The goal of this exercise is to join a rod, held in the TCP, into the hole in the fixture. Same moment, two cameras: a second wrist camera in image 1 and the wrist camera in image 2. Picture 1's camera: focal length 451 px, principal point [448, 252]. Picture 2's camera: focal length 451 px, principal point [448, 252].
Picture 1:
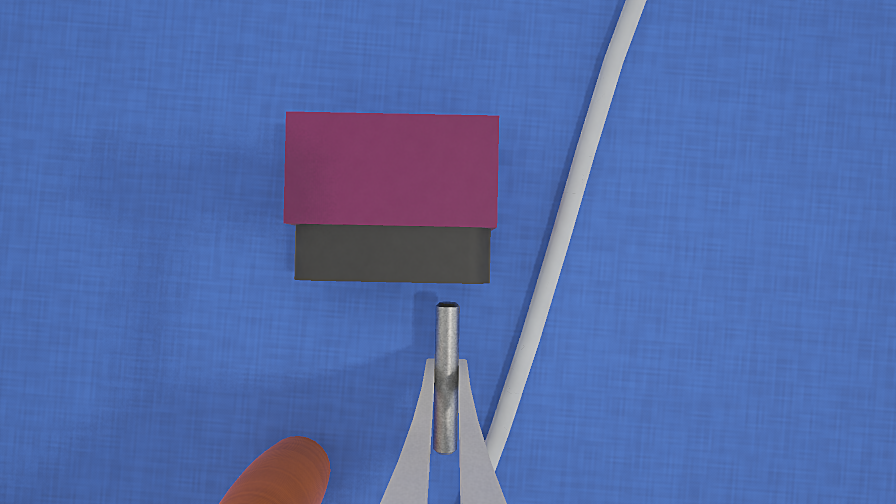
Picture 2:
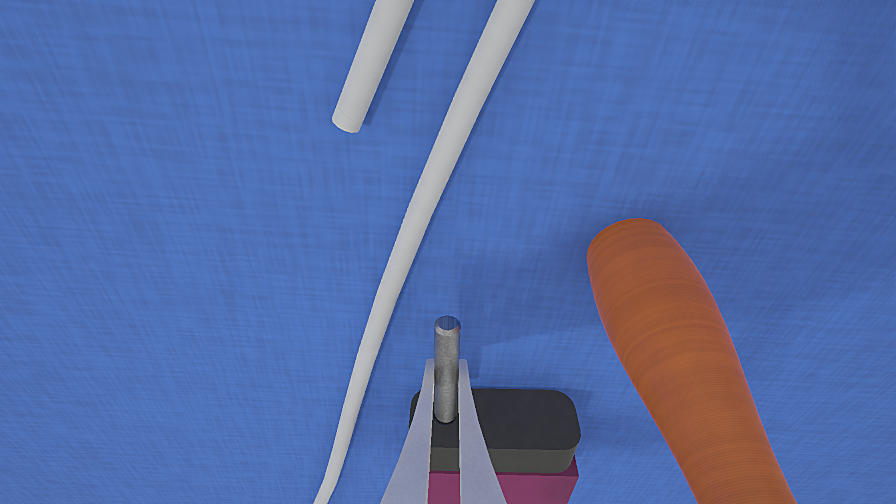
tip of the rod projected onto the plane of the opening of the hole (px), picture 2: [445, 424]
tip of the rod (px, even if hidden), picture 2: [445, 414]
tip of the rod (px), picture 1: [447, 302]
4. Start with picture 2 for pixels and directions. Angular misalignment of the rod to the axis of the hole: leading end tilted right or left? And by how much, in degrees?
0°
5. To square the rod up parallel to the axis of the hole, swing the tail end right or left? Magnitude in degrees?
0°
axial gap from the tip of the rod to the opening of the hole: 6.9 mm
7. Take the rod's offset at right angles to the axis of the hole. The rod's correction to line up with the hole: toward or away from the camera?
Away
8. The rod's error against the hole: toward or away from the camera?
Toward
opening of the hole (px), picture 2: [445, 412]
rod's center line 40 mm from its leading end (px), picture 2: [447, 343]
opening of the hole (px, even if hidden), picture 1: [448, 280]
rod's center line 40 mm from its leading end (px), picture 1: [445, 423]
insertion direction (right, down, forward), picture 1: [0.02, -1.00, 0.01]
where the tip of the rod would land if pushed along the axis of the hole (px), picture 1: [448, 281]
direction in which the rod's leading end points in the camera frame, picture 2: [-0.01, 0.77, 0.63]
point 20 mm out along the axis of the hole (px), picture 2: [446, 381]
